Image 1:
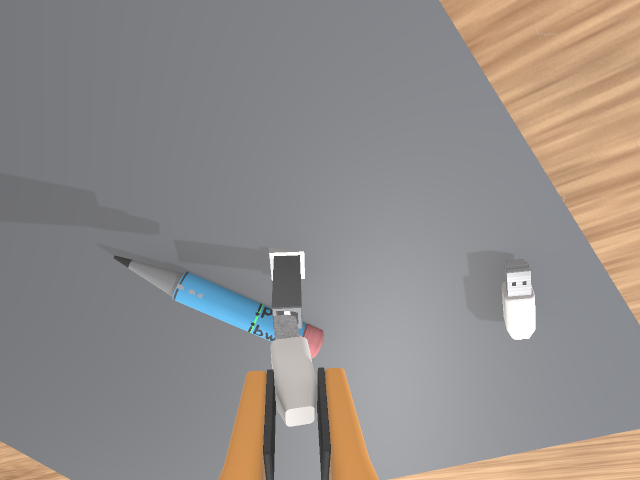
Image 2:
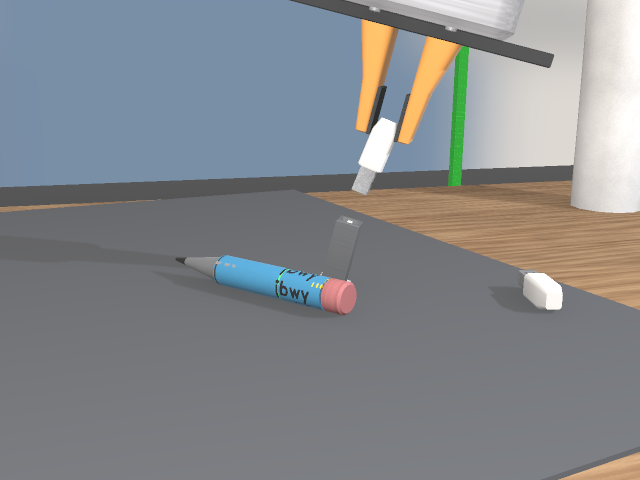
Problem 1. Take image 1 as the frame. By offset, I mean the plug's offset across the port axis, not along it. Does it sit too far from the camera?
No.
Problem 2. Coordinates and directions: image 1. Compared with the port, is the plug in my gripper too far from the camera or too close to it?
It's too close to the camera.
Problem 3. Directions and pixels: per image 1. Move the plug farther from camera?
Yes
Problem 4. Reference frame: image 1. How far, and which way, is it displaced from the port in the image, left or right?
0.9 mm left
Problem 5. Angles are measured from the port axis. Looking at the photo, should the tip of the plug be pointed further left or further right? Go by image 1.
It should be pointed further right.
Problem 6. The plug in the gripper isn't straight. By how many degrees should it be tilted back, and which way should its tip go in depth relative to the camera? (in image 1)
6°, tip toward the camera
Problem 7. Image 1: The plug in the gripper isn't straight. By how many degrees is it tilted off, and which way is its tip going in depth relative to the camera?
6°, tip away from the camera
